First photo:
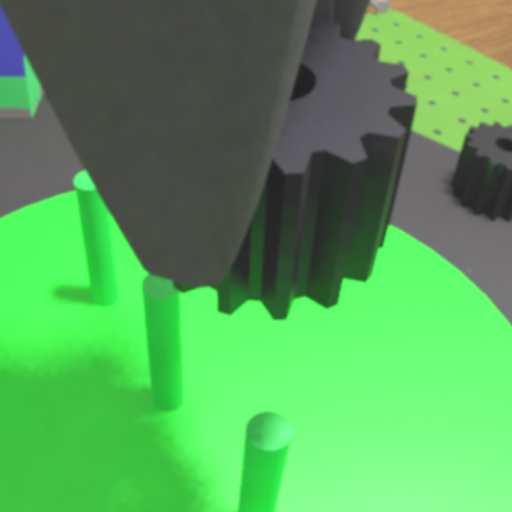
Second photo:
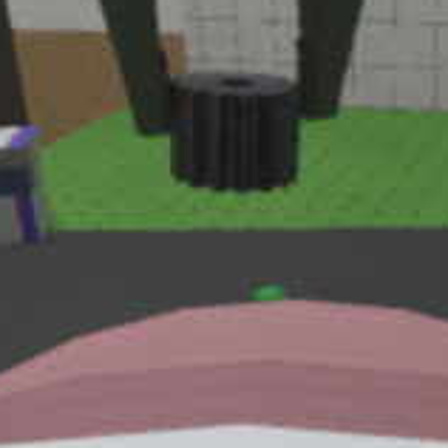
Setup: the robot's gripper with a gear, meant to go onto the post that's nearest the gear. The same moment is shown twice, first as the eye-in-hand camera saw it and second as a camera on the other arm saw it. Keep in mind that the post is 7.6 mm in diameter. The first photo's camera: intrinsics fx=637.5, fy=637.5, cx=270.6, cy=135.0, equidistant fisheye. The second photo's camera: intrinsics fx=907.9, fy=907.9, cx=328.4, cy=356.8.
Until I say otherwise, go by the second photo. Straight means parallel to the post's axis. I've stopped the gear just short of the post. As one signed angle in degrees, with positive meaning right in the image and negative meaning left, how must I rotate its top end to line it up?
-5°

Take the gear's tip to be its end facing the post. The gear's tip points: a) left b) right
a

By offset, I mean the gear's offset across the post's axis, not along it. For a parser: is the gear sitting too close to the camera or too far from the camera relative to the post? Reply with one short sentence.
It is too close to the camera.

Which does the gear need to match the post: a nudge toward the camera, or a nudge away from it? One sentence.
It needs a nudge away from the camera.

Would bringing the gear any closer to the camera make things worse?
Yes

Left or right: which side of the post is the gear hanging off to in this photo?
left

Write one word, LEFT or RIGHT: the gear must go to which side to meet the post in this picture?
RIGHT

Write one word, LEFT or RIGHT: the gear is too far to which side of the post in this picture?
LEFT
